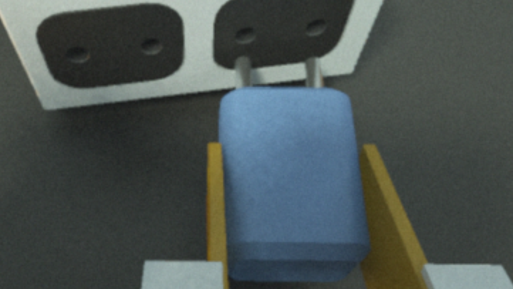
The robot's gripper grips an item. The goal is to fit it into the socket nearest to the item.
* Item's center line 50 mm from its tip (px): (289, 233)
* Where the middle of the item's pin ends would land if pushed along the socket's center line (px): (274, 49)
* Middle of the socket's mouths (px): (281, 31)
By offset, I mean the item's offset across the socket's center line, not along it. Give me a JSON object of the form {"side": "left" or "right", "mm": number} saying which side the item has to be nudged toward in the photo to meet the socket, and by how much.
{"side": "right", "mm": 2.9}
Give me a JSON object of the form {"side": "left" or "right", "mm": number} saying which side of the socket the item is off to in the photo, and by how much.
{"side": "left", "mm": 2.9}
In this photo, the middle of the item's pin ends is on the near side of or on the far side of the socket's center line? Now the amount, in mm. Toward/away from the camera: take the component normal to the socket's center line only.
Far side, 6.2 mm
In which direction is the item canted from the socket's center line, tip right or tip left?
Right
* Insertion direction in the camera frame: [-0.15, -0.89, 0.42]
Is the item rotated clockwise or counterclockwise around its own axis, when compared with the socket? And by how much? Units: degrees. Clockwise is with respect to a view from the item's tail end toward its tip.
0.0°
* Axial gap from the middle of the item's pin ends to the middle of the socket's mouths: 3.9 mm
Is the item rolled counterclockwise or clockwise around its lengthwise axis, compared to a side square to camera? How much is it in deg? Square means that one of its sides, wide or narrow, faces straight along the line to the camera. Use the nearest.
Clockwise, 11.0°
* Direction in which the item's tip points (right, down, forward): [0.01, -0.91, 0.42]
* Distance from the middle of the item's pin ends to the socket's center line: 6.9 mm
